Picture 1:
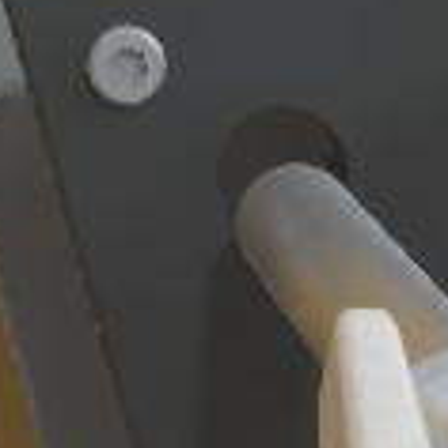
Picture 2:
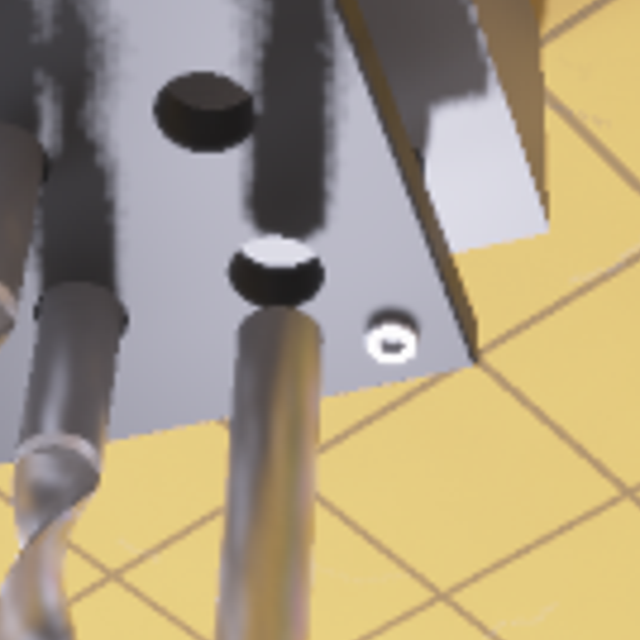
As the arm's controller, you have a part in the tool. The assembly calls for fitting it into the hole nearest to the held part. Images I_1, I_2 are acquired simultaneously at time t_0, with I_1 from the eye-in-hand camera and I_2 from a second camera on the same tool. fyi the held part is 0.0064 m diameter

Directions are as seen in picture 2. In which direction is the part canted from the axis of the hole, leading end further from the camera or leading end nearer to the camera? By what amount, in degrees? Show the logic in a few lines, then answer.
Leading end at (280, 330)
20 mm back along its center line: (267, 537)
If it were straight, that would be at (267, 528)
The difference has a component of 9.3 px further from the camera
At about 9.88 px/mm, that's 9.3 / 9.88 = 0.9 mm
Its back end leans asin(0.9 / 20) = 3° that way, so its leading end points nearer to the camera
Answer: Nearer, 3°
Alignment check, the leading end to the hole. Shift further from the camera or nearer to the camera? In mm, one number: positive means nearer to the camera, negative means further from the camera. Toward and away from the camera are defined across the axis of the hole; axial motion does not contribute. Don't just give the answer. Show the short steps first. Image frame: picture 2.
Picture 2: leading end at (280, 330), hole at (276, 274)
Picture 1: leading end at (294, 222), hole at (282, 172)
Let g be the gap along the axis, d the offset away from picture 2's camera, and s the offset to the right in picture 2
s ≈ 0.7 mm
In picture 2 it looks 4.1 mm out along the axis: 0.66 g + 0.75 d = 4.1
In picture 1 it looks 2.4 mm out along the axis: 0.31 g - 0.72 d - 0.62 s = 2.4
Solving: g = 7.2 mm, d = -0.8 mm
Answer: -0.8
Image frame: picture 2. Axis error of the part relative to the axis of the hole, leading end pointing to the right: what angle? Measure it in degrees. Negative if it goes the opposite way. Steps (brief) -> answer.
Leading end at (280, 330)
20 mm back along its center line: (267, 537)
If it were straight, that would be at (267, 528)
The difference has a component of 1.3 px to the right
At about 14.56 px/mm, that's 1.3 / 14.56 = 0.1 mm
Its back end leans asin(0.1 / 20) = 0° that way
Answer: 0
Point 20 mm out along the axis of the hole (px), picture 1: (359, 280)
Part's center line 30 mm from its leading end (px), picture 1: (426, 383)
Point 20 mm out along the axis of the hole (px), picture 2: (262, 461)
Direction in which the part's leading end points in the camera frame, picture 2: [0.02, -0.75, 0.66]
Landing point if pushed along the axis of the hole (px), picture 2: (285, 266)
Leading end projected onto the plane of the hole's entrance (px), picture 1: (269, 186)
